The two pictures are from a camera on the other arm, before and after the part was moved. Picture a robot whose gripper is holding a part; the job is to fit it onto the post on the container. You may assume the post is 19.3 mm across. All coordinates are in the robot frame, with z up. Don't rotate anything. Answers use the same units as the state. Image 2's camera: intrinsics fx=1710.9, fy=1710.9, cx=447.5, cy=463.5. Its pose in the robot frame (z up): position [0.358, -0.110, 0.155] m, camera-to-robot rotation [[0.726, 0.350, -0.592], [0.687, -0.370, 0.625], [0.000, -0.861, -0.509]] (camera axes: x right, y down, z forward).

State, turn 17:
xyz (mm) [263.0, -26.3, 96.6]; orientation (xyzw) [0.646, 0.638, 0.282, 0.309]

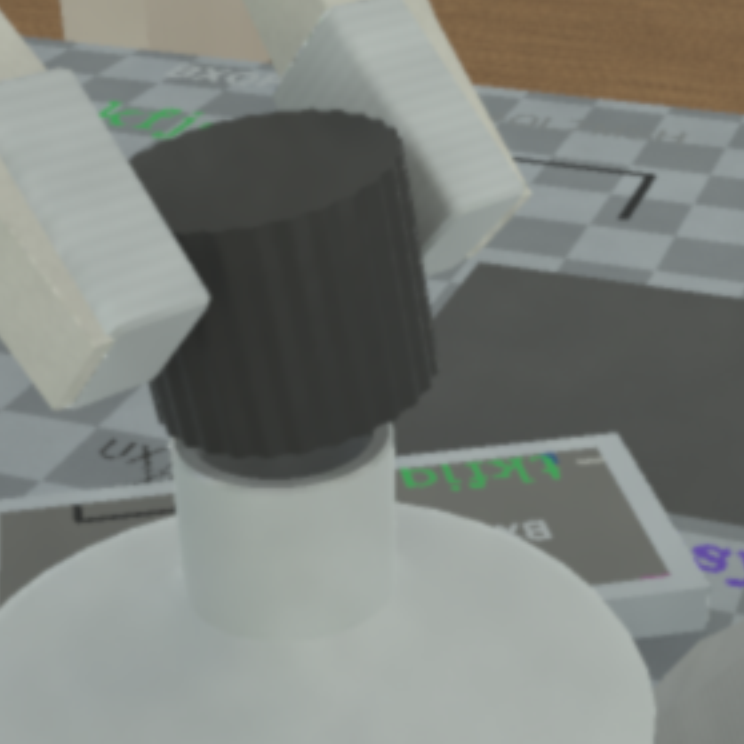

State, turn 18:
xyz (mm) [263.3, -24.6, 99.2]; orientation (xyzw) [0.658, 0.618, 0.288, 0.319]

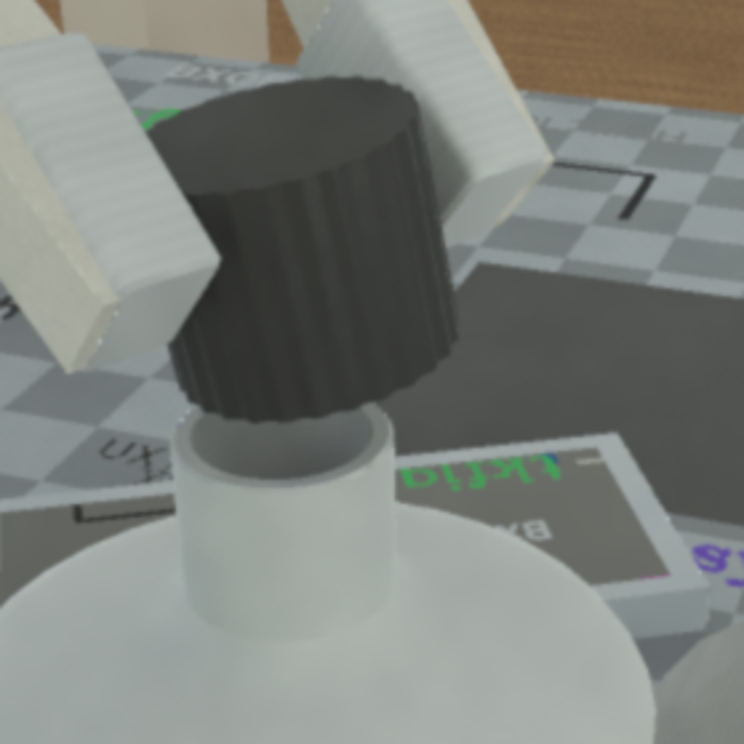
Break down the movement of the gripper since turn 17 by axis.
[0.3, 1.7, 2.6]
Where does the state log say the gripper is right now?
[263.3, -24.6, 99.2]
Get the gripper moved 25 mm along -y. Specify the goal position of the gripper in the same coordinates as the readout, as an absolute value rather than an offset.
[263.3, -49.6, 99.2]
